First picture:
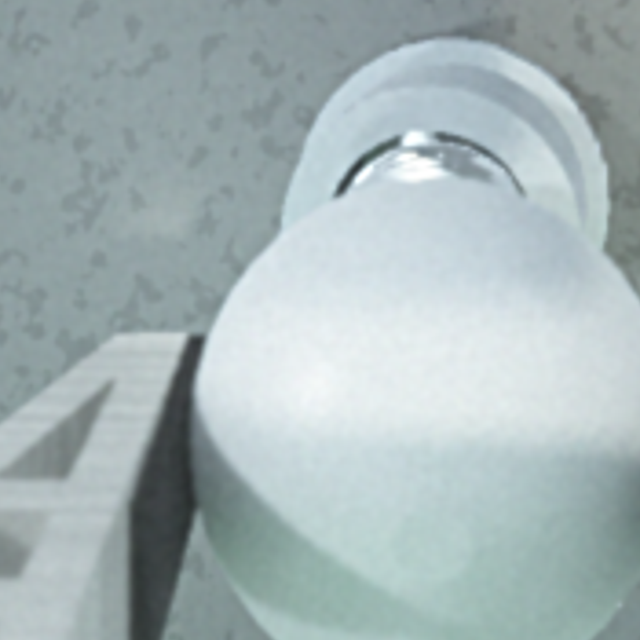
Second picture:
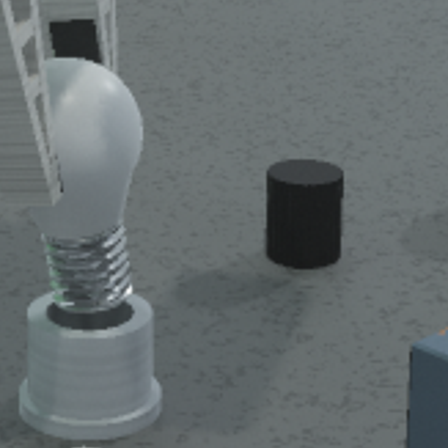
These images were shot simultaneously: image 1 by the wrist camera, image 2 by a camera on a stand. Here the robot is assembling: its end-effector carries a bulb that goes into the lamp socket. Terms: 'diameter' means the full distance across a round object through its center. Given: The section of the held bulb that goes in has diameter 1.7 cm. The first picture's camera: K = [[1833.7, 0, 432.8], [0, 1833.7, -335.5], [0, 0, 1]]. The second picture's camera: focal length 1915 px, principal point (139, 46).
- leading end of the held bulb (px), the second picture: (93, 294)
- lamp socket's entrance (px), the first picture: (429, 240)

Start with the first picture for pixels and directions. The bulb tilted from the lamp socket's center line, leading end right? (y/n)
no

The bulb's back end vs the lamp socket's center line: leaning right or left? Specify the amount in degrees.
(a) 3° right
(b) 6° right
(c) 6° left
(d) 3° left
b
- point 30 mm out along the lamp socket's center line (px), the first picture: (381, 331)
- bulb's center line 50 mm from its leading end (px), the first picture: (432, 536)

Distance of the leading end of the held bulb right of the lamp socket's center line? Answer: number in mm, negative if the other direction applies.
0.8
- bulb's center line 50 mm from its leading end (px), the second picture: (54, 68)
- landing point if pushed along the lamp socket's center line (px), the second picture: (93, 314)
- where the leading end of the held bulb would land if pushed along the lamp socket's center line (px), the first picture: (439, 227)
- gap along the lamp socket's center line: 4.3 mm

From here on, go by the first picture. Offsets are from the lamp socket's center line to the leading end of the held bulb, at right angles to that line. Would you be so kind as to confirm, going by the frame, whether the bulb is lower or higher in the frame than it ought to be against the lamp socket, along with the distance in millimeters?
Higher, 1.1 mm

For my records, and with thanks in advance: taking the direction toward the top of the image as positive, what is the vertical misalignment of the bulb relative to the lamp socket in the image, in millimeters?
+1.1 mm

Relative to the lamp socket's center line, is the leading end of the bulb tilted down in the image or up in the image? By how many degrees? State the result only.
up, 7°

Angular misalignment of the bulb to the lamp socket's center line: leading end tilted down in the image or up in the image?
up
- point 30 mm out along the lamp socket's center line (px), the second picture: (89, 174)
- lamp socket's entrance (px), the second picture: (89, 311)
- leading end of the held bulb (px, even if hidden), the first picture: (434, 238)
